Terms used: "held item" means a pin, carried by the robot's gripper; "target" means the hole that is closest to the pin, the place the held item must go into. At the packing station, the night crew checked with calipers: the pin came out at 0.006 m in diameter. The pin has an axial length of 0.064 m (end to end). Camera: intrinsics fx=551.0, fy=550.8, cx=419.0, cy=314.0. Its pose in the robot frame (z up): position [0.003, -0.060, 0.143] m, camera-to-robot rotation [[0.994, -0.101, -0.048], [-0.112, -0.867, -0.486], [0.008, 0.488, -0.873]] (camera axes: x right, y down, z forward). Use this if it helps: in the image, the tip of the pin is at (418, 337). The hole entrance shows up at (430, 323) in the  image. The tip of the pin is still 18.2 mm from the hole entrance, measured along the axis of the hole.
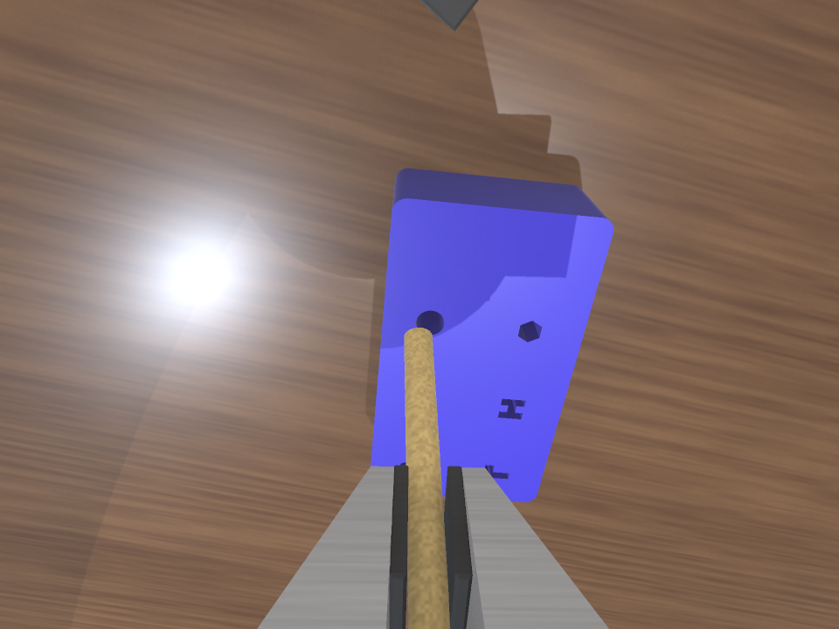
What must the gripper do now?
Swing the pin's rear end 17.4° to the near side, pivoting on its tip. Shift the pin 2.8 mm right and 7.2 mm to the far side. Then slide it straight in.

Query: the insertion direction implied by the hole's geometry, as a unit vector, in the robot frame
[0.00, 0.00, -1.00]

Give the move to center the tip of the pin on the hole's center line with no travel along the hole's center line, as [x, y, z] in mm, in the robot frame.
[2.2, -7.4, 0.0]

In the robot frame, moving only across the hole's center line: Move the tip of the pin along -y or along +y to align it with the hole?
-y

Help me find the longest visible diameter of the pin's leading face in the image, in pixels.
28 px

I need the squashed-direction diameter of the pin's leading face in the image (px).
19 px

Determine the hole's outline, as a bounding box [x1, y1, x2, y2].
[416, 310, 444, 335]

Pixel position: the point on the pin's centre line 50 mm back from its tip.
(428, 590)

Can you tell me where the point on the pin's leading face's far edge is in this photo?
(418, 346)

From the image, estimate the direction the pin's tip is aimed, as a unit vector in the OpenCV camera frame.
[-0.03, -0.73, 0.69]

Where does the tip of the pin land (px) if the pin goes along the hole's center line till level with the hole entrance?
(417, 297)
